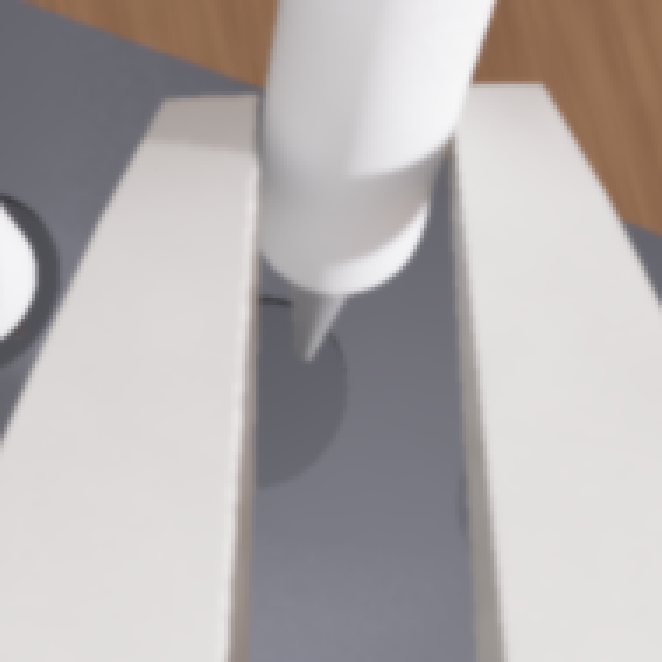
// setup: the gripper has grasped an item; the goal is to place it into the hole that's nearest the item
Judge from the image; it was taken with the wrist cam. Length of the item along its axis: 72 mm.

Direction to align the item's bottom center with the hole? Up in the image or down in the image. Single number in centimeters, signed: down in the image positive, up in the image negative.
+0.02
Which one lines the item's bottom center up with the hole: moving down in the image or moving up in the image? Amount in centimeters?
down, 0.02 cm
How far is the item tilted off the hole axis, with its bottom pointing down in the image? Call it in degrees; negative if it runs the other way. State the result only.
+9
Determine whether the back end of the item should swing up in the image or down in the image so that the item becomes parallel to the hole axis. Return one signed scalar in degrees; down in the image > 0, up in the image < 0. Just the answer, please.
+9
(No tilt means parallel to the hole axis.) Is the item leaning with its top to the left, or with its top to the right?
Top to the right
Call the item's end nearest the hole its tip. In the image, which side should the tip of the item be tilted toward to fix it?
Right
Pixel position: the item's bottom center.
(304, 353)
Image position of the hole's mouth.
(256, 391)
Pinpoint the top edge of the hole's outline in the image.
(262, 296)
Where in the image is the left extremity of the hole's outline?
(164, 390)
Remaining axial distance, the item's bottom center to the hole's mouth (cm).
Unclear from nearly end-on: about 0.70 to 2.60 cm. A side view would help.
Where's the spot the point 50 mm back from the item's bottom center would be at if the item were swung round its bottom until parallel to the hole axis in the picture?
(274, 210)
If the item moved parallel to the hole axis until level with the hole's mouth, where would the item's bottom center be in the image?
(311, 388)
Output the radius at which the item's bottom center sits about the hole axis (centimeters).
0.39 cm
